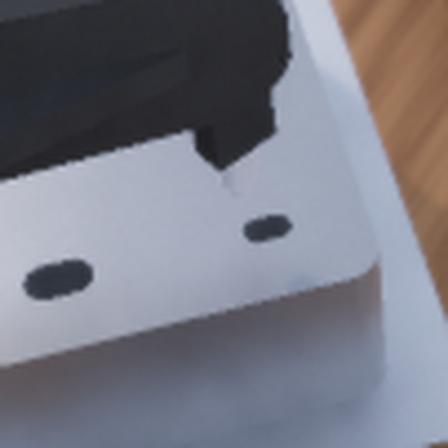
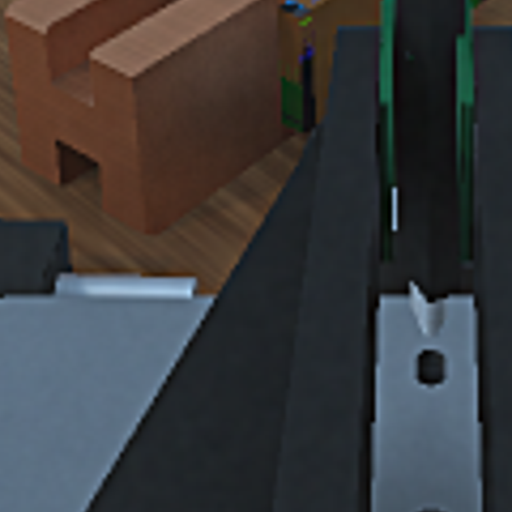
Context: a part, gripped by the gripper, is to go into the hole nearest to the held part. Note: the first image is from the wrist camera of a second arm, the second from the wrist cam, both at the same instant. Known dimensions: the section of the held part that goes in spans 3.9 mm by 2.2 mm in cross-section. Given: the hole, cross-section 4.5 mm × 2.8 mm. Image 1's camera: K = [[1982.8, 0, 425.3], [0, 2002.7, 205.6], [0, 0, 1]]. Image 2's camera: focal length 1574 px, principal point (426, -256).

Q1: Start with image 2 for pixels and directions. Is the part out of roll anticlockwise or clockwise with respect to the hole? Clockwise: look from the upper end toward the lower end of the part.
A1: anticlockwise
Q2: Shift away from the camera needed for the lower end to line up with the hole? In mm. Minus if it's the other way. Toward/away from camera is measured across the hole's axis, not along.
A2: 1.6
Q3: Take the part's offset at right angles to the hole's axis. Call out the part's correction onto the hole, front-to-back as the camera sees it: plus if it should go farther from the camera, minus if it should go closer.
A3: +1.6 mm
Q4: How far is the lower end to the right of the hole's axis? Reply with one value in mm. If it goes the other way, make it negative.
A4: -0.2
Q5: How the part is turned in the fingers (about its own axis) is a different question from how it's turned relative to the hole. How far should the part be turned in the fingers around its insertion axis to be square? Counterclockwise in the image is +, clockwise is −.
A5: -27°
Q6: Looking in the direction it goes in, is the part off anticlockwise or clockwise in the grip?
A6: anticlockwise
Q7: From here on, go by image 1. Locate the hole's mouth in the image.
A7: (267, 228)
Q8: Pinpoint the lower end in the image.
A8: (243, 190)
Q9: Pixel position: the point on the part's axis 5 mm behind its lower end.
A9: (237, 153)
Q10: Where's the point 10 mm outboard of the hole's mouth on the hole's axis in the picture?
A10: (257, 155)
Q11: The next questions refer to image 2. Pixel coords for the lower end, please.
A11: (428, 331)
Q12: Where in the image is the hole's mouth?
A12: (430, 367)
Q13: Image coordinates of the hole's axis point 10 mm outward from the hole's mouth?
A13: (430, 281)
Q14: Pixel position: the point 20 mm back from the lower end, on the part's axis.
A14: (428, 148)
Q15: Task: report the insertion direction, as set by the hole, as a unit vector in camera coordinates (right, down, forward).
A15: [0.00, 0.93, 0.38]
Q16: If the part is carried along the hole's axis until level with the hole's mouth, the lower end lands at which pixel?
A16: (428, 380)
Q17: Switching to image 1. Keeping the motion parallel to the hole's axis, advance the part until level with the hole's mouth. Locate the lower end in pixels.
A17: (249, 231)
